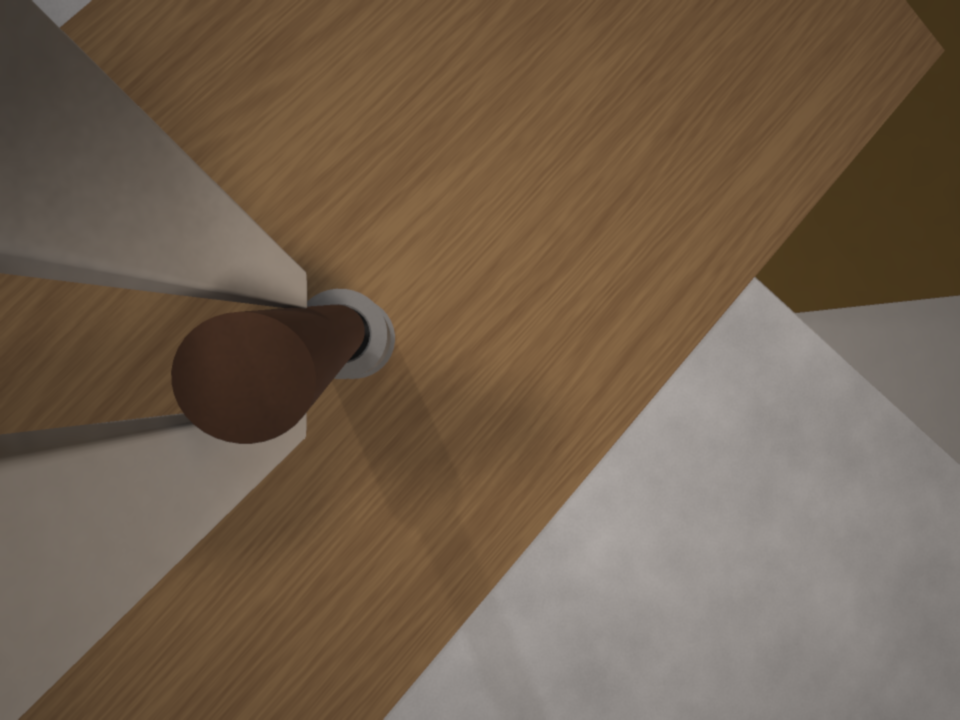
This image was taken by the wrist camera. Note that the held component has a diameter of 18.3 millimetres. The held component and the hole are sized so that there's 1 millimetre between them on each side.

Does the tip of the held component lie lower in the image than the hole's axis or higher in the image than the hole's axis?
Higher
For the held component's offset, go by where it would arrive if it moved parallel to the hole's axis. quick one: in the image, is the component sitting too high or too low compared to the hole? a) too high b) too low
a
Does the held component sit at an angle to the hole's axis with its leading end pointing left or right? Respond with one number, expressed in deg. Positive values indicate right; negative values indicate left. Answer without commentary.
-1
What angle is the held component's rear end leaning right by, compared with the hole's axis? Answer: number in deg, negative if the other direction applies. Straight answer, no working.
1
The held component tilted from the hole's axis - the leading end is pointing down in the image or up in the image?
Up
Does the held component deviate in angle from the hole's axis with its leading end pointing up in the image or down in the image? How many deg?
Up, 7 degrees
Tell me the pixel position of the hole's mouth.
(341, 333)
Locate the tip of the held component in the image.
(337, 330)
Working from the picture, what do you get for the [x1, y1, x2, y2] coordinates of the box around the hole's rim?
[311, 306, 369, 361]
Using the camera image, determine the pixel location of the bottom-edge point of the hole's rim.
(341, 361)
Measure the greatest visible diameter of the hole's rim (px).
58 px
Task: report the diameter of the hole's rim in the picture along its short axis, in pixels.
55 px
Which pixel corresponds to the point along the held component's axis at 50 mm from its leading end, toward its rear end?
(311, 344)
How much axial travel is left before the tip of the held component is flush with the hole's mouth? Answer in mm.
Hard to tell from nearly end-on: about 5 to 24 mm. A side view would help.
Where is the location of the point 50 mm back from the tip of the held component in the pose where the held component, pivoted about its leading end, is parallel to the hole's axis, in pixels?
(307, 320)
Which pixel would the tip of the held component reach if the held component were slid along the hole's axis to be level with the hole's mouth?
(340, 332)
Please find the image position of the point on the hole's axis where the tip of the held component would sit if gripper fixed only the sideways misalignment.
(337, 332)
